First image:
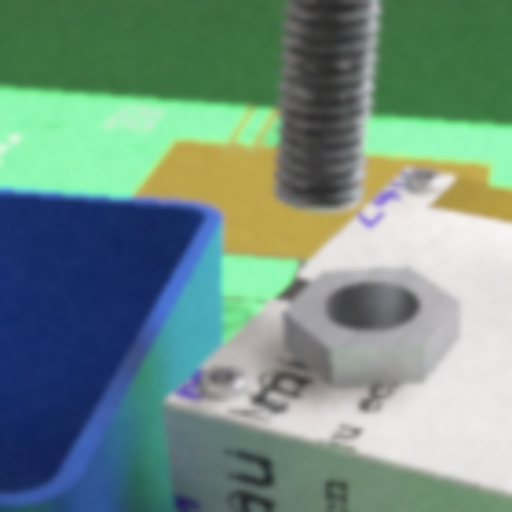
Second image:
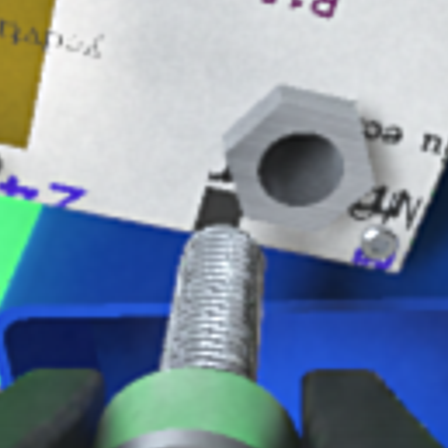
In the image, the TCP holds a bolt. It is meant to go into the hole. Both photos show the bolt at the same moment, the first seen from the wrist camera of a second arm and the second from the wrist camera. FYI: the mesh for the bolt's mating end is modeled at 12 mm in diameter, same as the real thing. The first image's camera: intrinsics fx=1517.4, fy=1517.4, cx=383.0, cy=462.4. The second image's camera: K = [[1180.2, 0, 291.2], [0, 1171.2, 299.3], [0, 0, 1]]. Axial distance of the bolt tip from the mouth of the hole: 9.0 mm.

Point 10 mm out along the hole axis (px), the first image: (370, 235)
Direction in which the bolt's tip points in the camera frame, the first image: [-0.09, 0.85, 0.51]
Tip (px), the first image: (317, 196)
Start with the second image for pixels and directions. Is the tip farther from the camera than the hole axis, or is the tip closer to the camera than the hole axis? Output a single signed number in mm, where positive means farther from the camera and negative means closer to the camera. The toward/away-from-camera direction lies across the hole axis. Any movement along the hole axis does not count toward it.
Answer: +7.6
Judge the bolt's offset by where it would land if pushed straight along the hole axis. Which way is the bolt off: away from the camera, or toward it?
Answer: away
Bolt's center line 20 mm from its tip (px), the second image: (213, 338)
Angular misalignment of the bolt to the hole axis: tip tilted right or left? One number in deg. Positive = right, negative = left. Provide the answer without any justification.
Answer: +6
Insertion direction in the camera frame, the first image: [0.01, 0.80, 0.59]
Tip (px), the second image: (223, 260)
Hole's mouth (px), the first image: (371, 305)
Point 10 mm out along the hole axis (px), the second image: (308, 207)
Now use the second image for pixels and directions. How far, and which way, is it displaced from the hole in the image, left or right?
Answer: 12.6 mm left
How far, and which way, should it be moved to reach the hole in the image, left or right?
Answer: 12.6 mm right
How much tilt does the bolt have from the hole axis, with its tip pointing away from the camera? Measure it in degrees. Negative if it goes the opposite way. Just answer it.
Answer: +6
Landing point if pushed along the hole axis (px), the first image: (320, 257)
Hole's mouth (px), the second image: (301, 170)
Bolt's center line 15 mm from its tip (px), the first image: (326, 83)
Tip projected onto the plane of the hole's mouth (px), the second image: (220, 225)
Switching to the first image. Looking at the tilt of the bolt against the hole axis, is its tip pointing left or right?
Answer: Left
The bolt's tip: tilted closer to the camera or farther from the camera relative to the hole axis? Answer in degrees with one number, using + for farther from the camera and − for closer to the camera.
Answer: -5
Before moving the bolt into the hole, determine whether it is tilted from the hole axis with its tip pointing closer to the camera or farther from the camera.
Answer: Closer
